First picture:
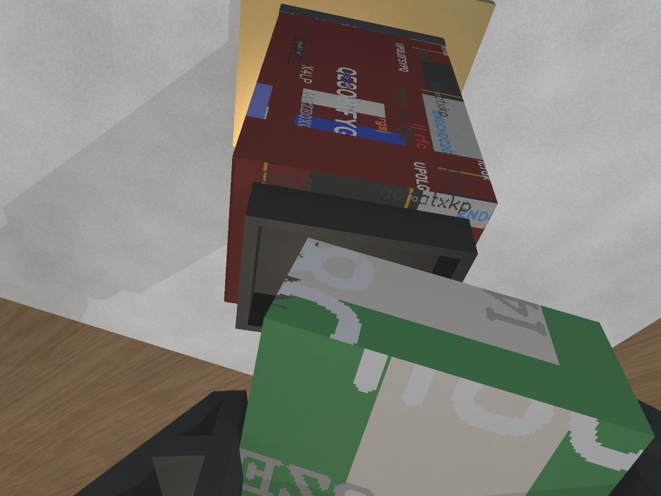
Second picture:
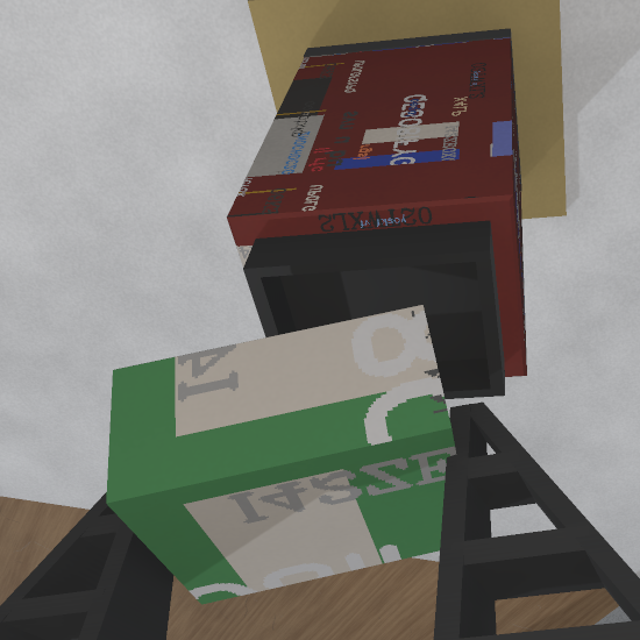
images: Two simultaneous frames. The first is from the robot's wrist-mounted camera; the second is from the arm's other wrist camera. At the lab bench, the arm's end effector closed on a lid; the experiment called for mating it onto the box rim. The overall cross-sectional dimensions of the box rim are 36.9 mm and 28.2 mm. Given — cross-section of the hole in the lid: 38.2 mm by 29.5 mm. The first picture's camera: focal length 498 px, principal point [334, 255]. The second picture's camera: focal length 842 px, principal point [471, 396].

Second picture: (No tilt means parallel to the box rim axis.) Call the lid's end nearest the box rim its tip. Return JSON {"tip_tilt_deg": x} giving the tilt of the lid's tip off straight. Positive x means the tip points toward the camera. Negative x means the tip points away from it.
{"tip_tilt_deg": 9.0}
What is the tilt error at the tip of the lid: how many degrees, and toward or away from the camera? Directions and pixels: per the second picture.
9.0° toward the camera
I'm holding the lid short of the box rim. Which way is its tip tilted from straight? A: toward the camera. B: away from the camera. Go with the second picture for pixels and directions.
A
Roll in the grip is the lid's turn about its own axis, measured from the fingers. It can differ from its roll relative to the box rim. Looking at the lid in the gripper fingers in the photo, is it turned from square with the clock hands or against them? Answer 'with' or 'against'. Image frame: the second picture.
with
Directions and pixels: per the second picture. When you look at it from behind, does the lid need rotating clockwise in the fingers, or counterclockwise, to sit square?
counterclockwise
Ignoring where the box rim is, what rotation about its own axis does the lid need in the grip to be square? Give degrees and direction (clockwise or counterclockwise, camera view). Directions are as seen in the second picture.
13.7° counterclockwise
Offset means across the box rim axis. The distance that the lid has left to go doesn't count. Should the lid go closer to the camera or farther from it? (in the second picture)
Closer
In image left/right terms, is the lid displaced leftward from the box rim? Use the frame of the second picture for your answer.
Yes
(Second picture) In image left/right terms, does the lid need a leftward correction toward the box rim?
No
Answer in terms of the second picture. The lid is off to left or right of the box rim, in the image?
Left
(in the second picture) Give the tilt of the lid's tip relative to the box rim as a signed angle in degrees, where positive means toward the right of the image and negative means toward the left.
-16.2°
